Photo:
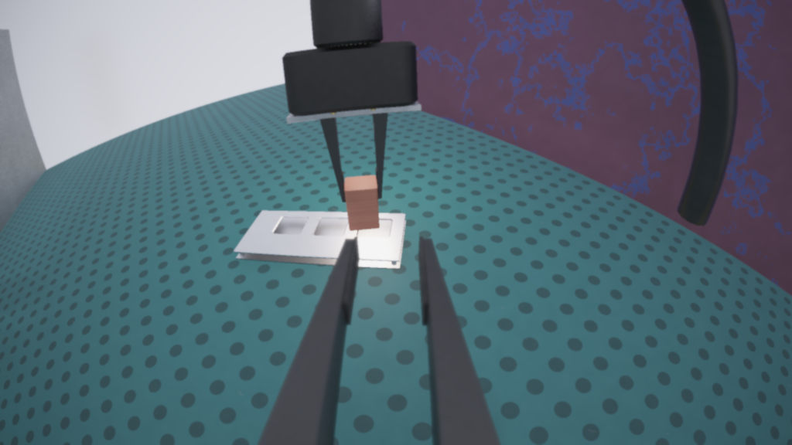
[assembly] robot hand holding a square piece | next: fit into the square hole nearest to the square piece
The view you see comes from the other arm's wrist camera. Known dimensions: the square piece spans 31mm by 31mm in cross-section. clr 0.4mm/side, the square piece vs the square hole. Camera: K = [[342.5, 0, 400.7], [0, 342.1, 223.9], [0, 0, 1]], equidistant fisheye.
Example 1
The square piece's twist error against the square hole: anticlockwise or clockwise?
The twist error is anticlockwise.

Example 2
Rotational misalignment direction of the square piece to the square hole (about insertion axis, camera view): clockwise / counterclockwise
counterclockwise

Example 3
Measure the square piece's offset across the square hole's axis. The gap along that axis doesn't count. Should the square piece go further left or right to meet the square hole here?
right

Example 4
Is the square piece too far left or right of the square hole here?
left

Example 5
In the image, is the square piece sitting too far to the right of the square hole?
No

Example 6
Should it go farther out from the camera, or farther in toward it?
Farther in toward the camera, 10.8 mm.
